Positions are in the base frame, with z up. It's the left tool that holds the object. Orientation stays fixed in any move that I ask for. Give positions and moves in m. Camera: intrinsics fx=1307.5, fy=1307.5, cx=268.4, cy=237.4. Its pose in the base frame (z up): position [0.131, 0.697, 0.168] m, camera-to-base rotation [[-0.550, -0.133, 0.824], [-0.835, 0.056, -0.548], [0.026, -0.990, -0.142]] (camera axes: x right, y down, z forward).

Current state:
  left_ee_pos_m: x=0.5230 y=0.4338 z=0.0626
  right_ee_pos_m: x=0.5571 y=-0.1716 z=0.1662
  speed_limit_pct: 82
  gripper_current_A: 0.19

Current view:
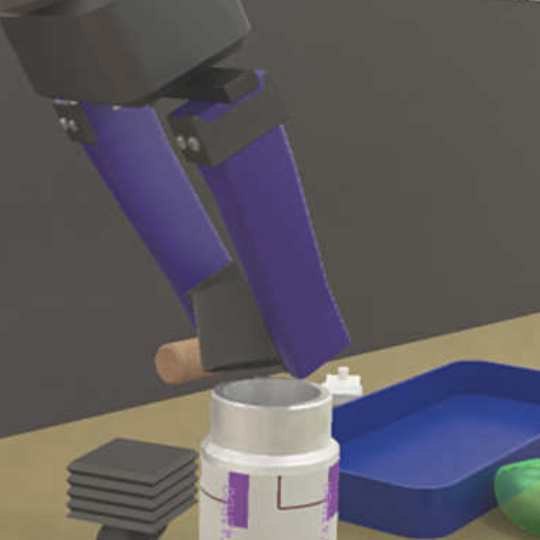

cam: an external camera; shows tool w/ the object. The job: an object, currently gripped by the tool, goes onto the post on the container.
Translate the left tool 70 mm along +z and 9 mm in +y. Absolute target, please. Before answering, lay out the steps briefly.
Now at x=0.5230 y=0.4338 z=0.0626
Move by x=0.0000 y=0.0090 z=0.0700
x: 0.5230 + 0.0000 = 0.5230
y: 0.4338 + 0.0090 = 0.4428
z: 0.0626 + 0.0700 = 0.1326
Final answer: x=0.5230 y=0.4428 z=0.1326
